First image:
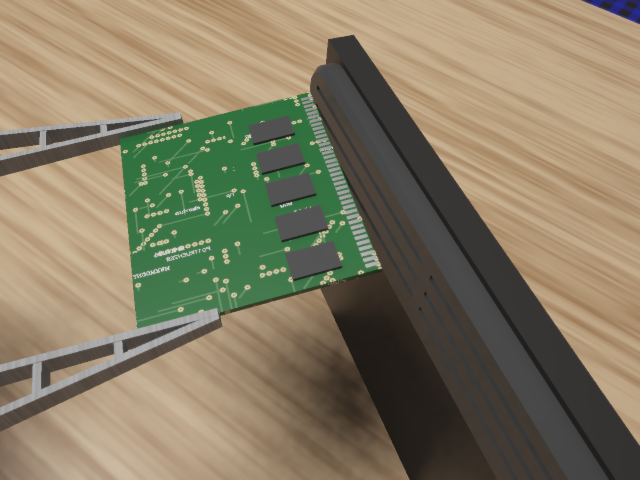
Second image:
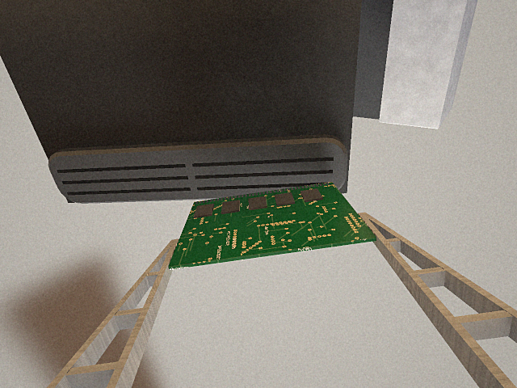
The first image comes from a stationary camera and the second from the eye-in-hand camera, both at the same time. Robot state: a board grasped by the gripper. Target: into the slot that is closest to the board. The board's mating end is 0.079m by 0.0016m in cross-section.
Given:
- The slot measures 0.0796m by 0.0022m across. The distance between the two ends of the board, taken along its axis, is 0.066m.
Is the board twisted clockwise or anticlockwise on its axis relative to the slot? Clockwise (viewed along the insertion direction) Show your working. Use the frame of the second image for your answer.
Across its leading end, its midline runs from (197, 202) to (328, 183)
Matched to the slot, that would run from (196, 198) to (329, 187)
So it's rolled about 4° anticlockwise
Answer: anticlockwise
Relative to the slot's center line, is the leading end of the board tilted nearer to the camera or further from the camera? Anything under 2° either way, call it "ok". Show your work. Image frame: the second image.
Leading end at (262, 193)
50 mm back along its center line: (268, 234)
If it were straight, that would be at (256, 250)
The difference has a component of 16.5 px nearer to the camera
At about 1.82 px/mm, that's 16.5 / 1.82 = 9.1 mm
Its tail end leans asin(9.1 / 50) = 10° that way, so its leading end points further from the camera
Answer: further
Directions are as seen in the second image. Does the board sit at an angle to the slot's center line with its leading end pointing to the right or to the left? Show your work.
Leading end at (262, 193)
50 mm back along its center line: (268, 234)
If it were straight, that would be at (256, 250)
The difference has a component of 10.2 px to the right
At about 2.33 px/mm, that's 10.2 / 2.33 = 4.4 mm
Its tail end leans asin(4.4 / 50) = 5° that way, so its leading end points to the left
Answer: left
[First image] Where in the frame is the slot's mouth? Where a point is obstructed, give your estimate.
(364, 166)
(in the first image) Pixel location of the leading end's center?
(342, 170)
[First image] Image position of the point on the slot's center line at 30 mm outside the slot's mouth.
(271, 188)
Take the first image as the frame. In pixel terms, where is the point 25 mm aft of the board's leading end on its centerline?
(262, 191)
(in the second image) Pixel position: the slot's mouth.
(263, 186)
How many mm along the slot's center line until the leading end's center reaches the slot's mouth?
7.4 mm
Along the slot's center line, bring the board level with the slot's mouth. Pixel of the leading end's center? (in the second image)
(263, 186)
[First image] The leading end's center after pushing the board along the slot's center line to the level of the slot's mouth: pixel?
(364, 165)
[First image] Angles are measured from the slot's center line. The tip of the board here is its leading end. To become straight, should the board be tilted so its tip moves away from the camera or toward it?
It should be tilted so its tip moves away from the camera.
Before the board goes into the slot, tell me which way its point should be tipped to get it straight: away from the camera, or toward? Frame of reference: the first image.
Away
